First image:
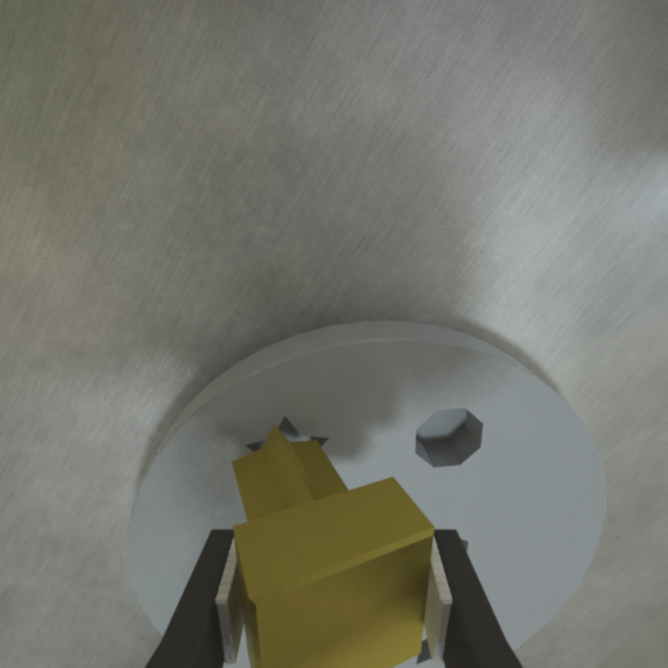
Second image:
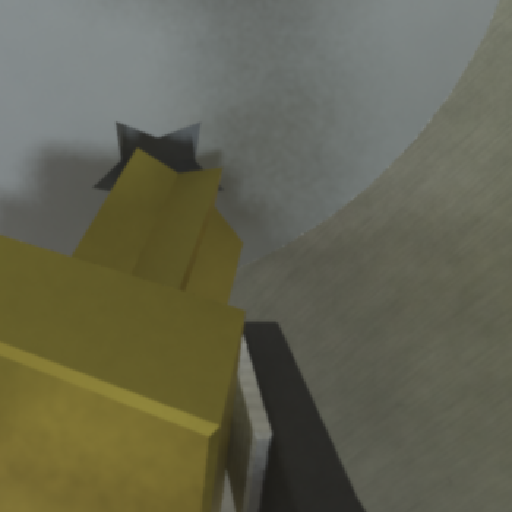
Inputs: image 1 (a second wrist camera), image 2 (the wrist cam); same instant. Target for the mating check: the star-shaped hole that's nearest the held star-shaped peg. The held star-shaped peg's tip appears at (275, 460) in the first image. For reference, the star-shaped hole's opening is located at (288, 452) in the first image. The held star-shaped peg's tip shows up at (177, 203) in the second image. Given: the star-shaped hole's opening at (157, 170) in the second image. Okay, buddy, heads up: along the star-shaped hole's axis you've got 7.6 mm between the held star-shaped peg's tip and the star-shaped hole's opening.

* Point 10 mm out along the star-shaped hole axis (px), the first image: (287, 471)
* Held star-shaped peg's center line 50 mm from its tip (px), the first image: (329, 583)
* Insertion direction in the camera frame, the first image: [-0.09, -0.35, 0.93]
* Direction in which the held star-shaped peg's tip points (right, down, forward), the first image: [-0.39, -0.31, 0.87]
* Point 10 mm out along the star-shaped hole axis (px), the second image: (159, 198)
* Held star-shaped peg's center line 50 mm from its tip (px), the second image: (91, 399)
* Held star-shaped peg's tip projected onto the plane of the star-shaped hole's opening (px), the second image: (175, 182)
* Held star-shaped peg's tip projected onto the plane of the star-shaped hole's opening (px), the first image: (276, 447)
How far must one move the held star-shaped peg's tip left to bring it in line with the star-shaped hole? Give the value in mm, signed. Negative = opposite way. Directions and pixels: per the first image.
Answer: -4.5
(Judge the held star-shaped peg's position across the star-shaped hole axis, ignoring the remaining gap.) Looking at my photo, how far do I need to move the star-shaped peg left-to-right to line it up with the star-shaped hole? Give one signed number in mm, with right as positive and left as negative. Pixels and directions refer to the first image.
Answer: +4.5 mm
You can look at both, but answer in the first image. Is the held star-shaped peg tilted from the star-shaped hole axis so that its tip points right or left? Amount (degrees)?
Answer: Left, 18°
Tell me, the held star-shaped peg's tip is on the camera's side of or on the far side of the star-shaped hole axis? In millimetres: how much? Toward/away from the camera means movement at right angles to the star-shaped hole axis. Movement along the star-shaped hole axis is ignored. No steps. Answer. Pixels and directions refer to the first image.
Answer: Camera's side, 2.5 mm
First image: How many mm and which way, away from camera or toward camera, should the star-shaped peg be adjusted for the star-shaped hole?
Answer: 2.5 mm away from the camera.
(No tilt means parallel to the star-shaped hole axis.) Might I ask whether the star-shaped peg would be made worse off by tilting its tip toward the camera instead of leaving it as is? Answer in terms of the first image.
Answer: No
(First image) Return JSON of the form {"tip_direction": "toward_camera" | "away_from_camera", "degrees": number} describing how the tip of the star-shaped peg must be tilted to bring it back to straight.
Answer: {"tip_direction": "toward_camera", "degrees": 2}
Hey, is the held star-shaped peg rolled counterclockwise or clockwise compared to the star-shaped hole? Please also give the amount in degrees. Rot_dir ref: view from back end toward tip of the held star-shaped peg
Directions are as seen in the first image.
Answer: Clockwise, 2°
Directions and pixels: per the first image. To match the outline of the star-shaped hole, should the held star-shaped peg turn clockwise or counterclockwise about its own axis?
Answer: Counterclockwise
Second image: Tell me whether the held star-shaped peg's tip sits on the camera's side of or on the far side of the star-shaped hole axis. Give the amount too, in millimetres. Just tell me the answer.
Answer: Far side, 3.3 mm
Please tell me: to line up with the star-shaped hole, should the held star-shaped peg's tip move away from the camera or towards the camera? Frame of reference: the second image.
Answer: Towards
